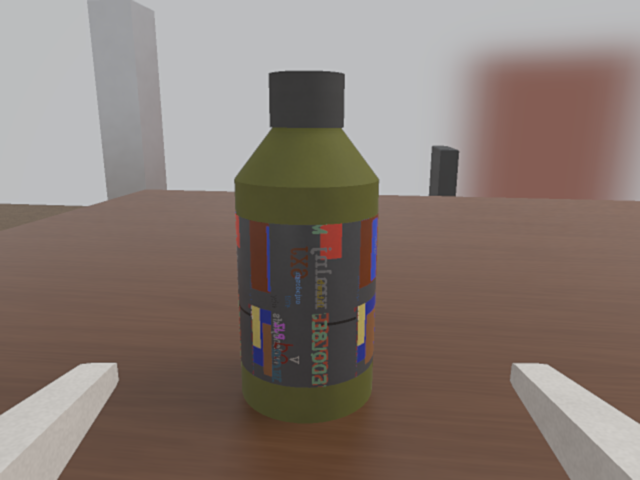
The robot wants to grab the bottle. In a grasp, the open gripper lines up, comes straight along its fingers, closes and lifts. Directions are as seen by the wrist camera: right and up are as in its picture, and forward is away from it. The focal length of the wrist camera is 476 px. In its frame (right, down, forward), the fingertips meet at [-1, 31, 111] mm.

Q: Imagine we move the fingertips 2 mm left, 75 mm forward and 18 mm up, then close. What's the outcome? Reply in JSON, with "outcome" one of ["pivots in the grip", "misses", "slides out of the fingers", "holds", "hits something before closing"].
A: {"outcome": "holds"}
